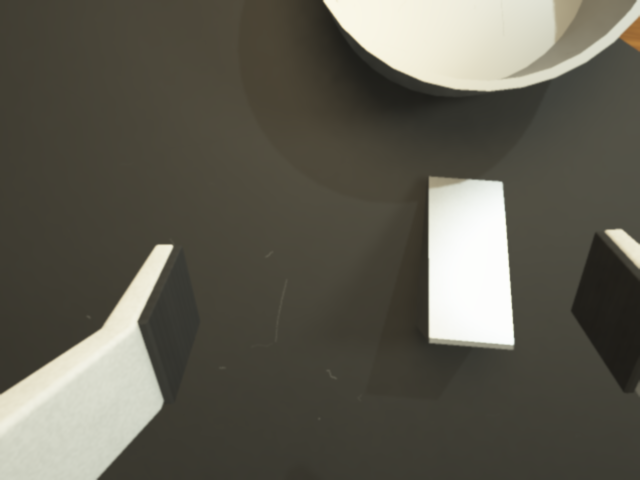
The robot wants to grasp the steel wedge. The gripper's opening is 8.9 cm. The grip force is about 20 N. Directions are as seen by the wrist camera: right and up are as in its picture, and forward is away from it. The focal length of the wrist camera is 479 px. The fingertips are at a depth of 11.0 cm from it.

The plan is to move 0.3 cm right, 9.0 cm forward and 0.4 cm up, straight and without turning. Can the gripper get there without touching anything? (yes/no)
no

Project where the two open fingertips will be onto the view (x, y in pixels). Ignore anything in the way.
(255, 254) and (469, 247)
